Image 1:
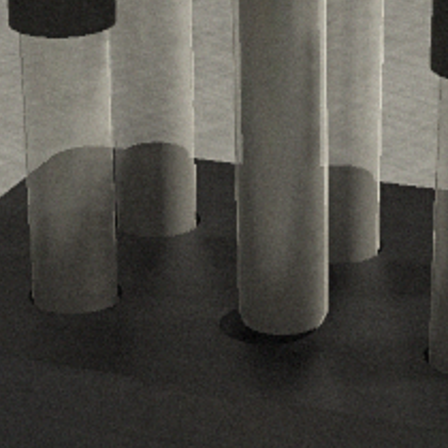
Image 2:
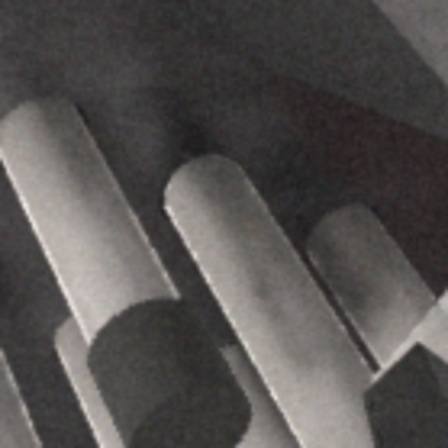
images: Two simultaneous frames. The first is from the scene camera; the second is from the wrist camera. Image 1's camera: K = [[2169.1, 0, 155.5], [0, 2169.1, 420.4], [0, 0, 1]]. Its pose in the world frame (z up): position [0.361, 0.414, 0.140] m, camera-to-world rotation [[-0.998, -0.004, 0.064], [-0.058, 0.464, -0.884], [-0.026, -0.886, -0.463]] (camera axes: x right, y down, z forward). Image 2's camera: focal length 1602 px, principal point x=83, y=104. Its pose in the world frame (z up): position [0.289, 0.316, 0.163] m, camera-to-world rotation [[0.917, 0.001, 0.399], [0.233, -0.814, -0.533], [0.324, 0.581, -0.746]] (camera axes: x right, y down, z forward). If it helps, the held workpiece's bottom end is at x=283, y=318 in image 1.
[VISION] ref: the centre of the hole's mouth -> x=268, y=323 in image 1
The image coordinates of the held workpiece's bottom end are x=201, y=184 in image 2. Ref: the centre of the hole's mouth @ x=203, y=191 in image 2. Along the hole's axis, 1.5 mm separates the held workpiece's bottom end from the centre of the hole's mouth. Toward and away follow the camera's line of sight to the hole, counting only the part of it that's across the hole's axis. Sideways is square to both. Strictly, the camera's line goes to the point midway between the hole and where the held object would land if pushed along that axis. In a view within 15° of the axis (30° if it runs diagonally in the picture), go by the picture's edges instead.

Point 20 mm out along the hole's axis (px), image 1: x=267, y=125
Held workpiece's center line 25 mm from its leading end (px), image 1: x=279, y=61
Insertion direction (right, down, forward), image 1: [0.03, 0.89, 0.46]
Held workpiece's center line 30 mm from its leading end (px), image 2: x=337, y=409
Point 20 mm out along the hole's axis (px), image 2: x=286, y=328
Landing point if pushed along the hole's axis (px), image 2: x=195, y=175
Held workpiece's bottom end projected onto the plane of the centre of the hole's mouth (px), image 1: x=283, y=333
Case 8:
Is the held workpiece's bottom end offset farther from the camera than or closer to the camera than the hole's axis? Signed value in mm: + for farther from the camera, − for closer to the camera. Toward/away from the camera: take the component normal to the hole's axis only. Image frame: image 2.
-2.6
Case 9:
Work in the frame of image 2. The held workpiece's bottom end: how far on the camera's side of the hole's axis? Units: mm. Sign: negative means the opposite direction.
2.6
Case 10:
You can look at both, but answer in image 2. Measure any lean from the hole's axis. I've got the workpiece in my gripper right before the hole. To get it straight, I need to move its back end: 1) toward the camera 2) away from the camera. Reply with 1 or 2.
1
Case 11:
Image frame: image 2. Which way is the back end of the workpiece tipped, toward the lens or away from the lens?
Away from the lens
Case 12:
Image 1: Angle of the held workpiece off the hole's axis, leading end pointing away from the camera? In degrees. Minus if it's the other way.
-1.3
